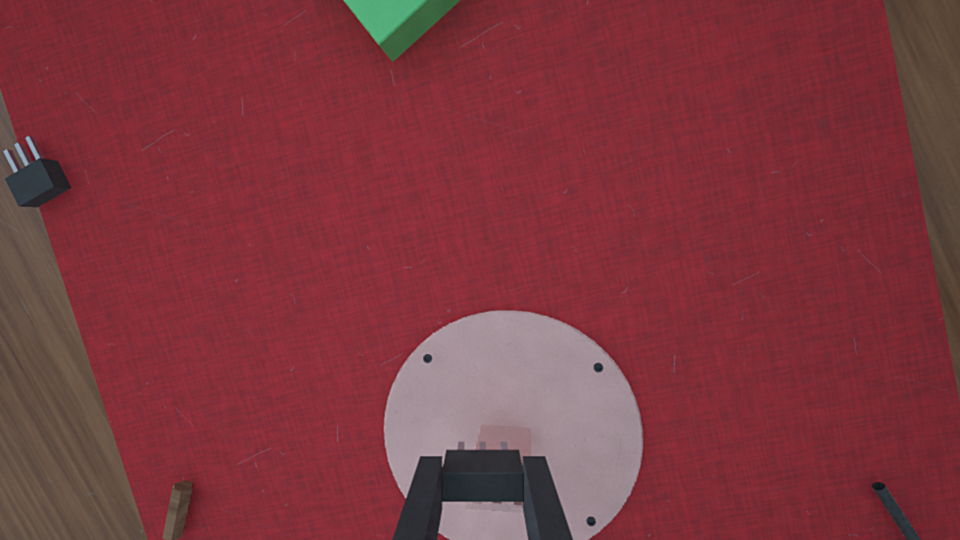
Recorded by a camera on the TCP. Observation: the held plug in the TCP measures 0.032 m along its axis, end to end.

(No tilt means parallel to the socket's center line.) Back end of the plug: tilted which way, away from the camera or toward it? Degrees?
Toward the camera, 6.3°
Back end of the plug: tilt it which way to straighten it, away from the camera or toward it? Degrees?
Away from the camera, 6.3°
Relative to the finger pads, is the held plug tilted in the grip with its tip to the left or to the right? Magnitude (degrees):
0.0°
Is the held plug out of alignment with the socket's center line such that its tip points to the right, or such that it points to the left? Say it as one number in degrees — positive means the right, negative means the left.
-5.4
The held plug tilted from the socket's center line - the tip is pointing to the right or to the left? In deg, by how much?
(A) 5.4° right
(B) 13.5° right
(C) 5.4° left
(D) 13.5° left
C
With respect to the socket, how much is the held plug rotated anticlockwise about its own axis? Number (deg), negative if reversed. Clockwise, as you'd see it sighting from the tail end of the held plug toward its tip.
1.4
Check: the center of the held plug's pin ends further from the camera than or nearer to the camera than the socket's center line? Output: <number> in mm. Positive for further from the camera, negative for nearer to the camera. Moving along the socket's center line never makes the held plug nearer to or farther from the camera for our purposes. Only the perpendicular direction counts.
-22.8
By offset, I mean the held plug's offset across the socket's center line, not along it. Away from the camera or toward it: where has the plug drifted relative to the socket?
Toward it
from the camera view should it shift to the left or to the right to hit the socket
to the right
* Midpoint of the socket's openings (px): (497, 500)
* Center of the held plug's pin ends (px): (482, 444)
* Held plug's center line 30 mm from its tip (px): (482, 484)
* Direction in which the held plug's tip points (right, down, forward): [0.00, 0.00, 1.00]
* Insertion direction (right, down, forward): [0.11, -0.09, 0.99]
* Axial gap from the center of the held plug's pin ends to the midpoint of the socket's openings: 2.6 mm
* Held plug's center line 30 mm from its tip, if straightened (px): (472, 493)
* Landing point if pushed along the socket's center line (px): (483, 441)
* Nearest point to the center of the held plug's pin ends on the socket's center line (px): (496, 504)
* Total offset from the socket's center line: 24.5 mm
